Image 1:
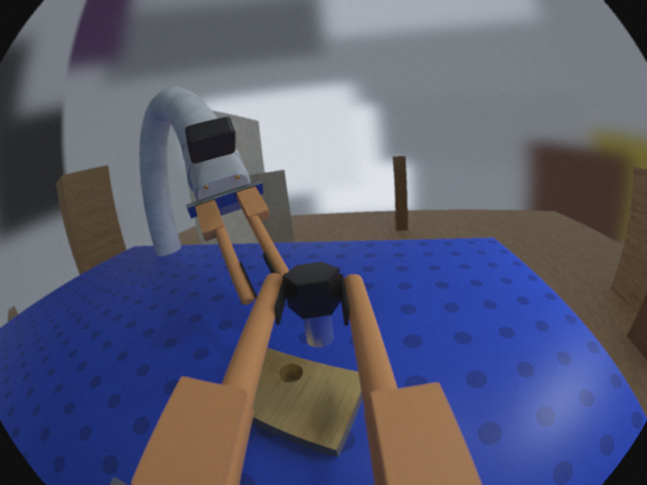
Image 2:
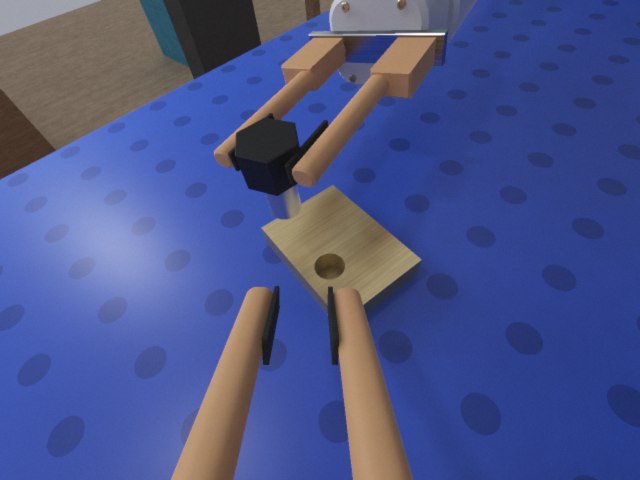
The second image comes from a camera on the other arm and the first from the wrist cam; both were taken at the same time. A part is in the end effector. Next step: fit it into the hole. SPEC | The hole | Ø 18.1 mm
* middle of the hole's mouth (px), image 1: (290,372)
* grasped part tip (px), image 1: (320,338)
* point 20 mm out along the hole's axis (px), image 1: (284,354)
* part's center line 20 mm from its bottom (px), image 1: (316,311)
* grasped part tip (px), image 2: (286,207)
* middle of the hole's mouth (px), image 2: (329,266)
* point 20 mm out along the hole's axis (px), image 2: (327,246)
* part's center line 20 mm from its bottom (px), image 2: (278,180)
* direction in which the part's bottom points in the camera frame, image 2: [0.11, 0.56, 0.82]
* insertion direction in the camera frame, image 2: [0.08, 0.59, 0.80]
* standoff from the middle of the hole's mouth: 36 mm
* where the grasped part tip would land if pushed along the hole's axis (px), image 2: (295,247)
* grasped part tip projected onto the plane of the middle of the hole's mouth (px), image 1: (326,374)
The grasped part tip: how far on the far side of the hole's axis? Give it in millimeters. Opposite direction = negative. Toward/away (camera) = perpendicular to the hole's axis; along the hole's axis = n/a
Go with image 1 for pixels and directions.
-8
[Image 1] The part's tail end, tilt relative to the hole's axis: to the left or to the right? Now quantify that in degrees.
right, 0.7°
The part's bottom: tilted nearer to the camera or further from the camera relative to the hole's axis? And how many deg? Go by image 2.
further, 2.1°
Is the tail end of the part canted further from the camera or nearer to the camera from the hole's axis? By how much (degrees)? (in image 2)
nearer, 2.1°
